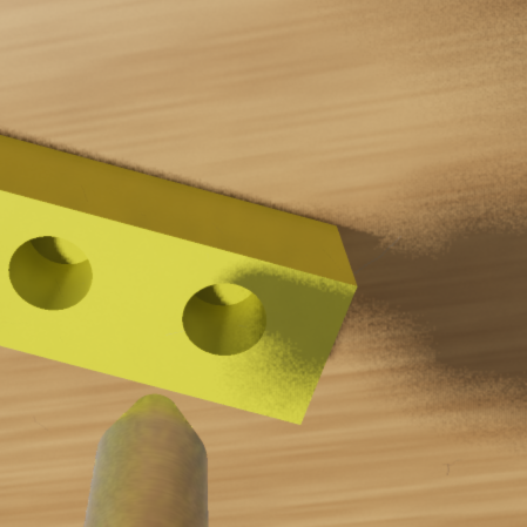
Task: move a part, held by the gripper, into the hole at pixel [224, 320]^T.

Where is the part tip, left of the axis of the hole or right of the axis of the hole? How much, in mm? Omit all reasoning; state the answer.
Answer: Left, 13.4 mm
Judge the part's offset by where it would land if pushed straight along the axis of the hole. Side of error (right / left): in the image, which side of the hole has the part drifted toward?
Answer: Left
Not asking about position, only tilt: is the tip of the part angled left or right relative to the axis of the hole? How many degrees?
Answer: 0°
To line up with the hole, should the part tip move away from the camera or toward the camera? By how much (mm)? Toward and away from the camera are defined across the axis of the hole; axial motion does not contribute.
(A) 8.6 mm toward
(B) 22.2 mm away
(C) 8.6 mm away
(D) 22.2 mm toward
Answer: C
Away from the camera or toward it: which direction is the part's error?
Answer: Toward the camera.
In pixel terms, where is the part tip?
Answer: (155, 412)
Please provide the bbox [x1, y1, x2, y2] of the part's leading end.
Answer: [132, 394, 177, 431]
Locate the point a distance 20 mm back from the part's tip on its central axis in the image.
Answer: (148, 504)
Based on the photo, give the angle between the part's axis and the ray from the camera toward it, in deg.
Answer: 40°
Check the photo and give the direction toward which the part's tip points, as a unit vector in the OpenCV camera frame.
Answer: [0.06, -0.31, 0.95]
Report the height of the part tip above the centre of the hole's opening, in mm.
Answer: 41.3 mm
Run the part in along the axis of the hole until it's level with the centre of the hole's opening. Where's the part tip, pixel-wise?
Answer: (165, 285)
